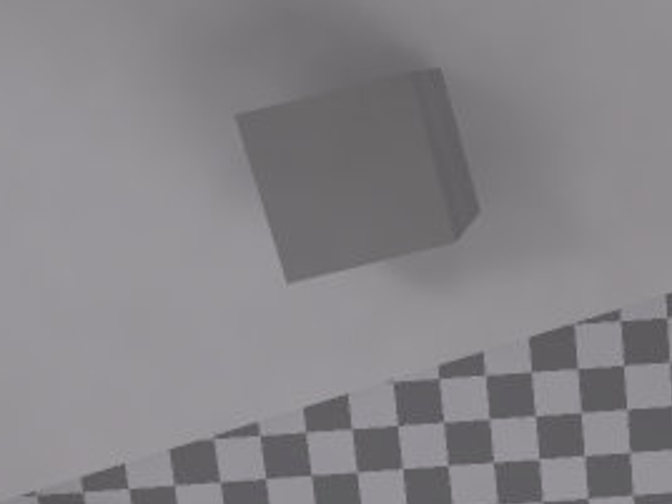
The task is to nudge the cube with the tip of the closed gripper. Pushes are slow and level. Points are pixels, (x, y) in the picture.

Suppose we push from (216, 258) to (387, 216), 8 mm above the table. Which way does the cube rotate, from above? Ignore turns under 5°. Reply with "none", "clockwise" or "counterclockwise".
counterclockwise
